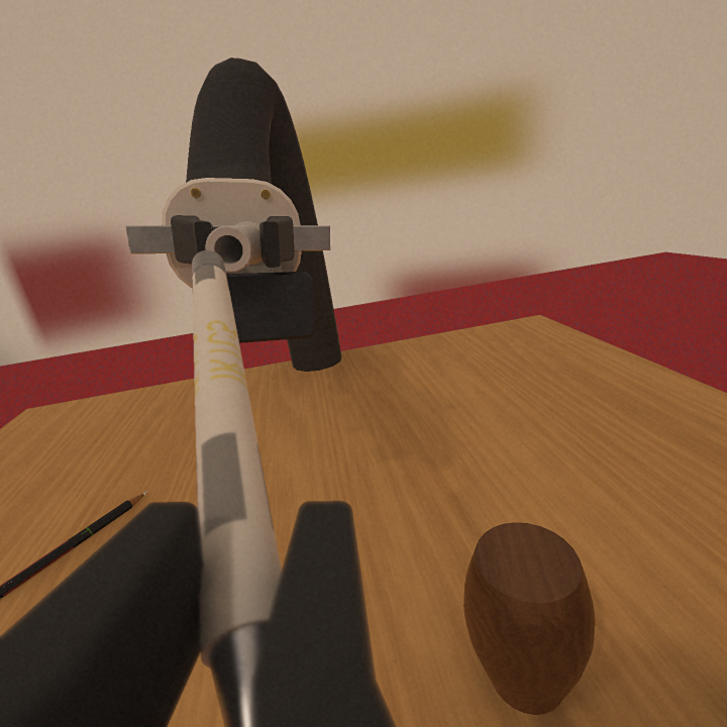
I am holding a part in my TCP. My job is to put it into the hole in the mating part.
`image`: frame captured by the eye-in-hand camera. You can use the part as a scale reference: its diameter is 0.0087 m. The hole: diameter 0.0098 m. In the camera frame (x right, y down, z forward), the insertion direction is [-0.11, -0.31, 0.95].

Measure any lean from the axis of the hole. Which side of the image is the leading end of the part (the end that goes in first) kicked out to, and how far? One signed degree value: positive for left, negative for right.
13°

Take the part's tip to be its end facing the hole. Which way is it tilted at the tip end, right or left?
left

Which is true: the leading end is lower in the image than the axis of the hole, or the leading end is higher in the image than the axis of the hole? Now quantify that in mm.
lower, 2.2 mm

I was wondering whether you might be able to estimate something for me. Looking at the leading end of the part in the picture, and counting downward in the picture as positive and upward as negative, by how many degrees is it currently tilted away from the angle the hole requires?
-16°

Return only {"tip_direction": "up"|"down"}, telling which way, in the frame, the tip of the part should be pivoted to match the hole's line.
{"tip_direction": "down"}
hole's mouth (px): (228, 249)
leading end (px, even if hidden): (208, 264)
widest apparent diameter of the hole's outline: 30 px
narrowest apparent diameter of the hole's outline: 27 px
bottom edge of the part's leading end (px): (209, 275)
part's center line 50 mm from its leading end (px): (218, 358)
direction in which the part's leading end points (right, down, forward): [-0.33, -0.54, 0.77]
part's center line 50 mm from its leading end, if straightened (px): (138, 290)
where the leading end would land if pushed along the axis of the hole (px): (228, 256)
